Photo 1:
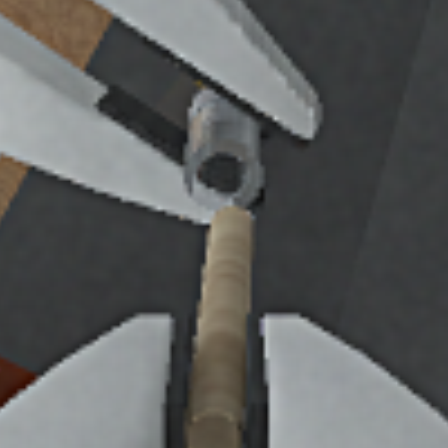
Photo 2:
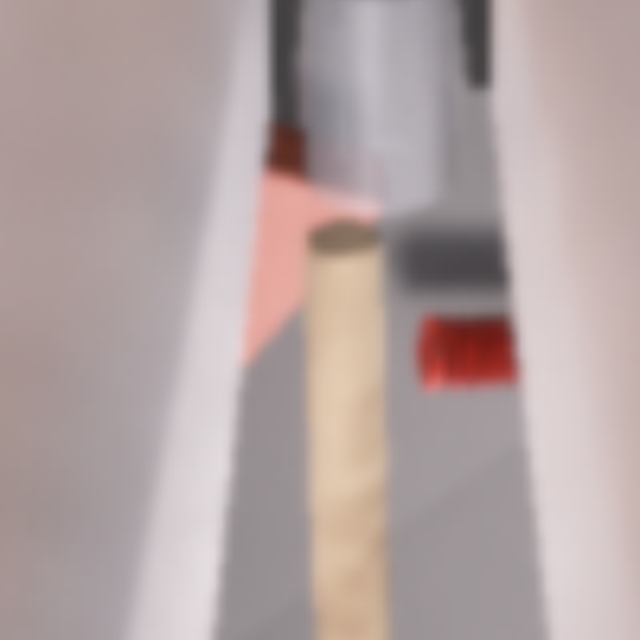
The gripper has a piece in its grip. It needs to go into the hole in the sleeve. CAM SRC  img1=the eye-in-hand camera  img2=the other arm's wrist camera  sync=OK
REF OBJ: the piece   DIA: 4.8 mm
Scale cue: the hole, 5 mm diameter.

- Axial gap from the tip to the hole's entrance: 6.2 mm

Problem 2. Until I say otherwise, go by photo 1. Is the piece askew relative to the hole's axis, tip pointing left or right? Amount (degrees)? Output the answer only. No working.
Right, 1 deg
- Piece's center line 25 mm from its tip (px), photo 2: (351, 583)
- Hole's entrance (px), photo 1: (223, 176)
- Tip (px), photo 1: (231, 225)
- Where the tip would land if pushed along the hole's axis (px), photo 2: (341, 147)
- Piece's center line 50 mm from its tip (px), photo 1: (213, 437)

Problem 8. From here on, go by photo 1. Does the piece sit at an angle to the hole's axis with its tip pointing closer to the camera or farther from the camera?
Farther
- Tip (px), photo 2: (341, 236)

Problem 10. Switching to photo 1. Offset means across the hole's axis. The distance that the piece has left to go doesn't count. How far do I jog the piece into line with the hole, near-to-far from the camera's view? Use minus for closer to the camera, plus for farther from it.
-3.6 mm

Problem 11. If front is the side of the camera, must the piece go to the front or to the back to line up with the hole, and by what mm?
To the front, 3.6 mm.
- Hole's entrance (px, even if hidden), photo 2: (381, 172)
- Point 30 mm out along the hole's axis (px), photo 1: (219, 284)
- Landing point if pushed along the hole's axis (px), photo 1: (232, 205)

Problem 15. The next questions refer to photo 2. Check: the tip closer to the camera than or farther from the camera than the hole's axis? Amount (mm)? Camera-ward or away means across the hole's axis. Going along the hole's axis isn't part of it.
Farther, 2.9 mm
